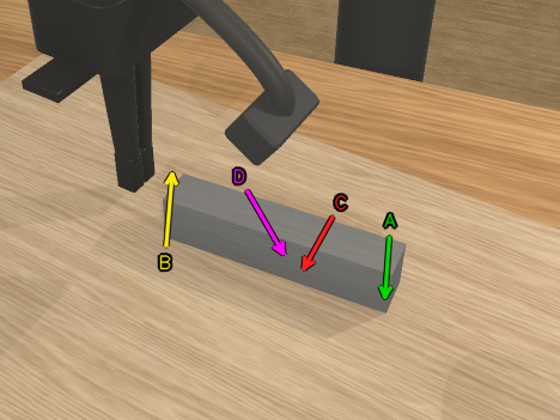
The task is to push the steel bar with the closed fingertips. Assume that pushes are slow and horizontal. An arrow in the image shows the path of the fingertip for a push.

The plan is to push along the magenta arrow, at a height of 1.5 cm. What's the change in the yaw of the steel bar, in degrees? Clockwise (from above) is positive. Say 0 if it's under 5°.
-18
